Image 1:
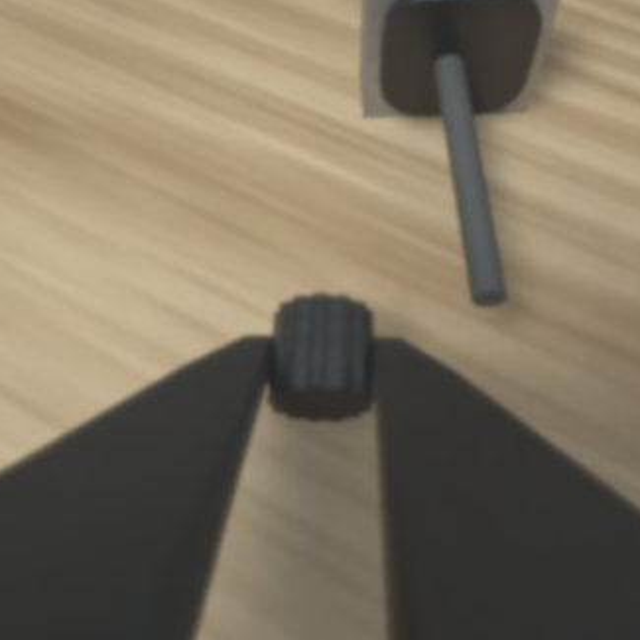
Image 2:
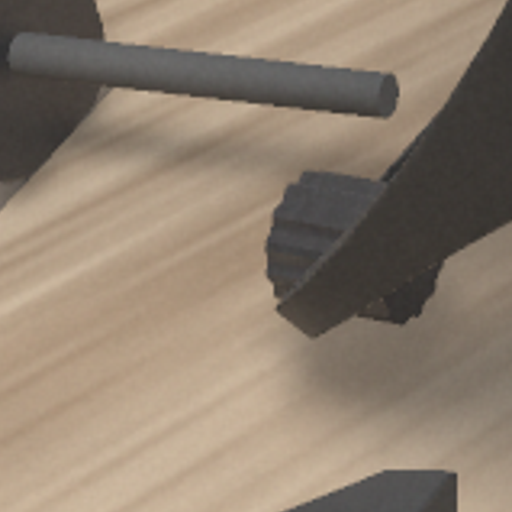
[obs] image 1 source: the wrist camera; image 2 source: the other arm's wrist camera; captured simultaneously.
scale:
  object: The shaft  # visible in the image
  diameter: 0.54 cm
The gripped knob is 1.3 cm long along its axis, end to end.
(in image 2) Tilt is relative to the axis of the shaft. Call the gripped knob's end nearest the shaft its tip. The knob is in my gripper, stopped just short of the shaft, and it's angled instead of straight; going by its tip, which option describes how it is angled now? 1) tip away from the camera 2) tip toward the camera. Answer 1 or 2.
1
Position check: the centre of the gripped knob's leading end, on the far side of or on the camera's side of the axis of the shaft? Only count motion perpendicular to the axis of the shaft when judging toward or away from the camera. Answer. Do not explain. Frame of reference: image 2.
Camera's side
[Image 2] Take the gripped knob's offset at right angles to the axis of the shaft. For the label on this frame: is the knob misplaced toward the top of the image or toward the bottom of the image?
Bottom
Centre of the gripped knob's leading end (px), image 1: (324, 315)
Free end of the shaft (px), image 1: (489, 299)
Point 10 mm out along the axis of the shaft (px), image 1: (500, 364)
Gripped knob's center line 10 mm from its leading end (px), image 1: (321, 382)
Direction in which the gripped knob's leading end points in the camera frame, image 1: [0.00, -0.81, 0.59]
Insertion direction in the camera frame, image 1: [-0.07, -0.81, 0.58]
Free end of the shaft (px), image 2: (388, 96)
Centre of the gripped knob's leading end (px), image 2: (303, 236)
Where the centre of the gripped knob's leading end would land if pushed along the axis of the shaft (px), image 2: (297, 235)
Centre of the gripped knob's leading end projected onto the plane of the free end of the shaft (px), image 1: (324, 311)
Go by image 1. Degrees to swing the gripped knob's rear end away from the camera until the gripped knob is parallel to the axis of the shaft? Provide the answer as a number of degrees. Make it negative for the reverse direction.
+0.4
